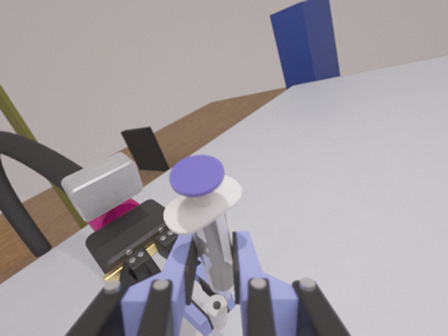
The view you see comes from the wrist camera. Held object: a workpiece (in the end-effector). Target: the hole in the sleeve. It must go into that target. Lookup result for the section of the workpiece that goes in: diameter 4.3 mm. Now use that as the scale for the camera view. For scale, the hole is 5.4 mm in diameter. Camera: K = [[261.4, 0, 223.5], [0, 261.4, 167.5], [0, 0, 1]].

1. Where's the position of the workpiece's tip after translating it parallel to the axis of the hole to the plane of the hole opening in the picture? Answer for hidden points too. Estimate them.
[227, 303]
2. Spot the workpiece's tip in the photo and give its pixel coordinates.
[227, 296]
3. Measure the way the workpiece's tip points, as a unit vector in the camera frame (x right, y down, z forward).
[0.10, 0.72, 0.68]
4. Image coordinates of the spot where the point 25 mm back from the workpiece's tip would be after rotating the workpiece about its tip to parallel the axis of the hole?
[227, 279]
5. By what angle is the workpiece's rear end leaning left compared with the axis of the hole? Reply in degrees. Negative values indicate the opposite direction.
5
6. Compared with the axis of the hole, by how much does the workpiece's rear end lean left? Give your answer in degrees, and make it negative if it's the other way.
5
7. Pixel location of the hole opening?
[216, 305]
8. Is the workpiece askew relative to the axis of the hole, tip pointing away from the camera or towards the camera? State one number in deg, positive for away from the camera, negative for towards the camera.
-1
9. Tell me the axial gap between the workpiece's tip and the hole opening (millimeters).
11 mm
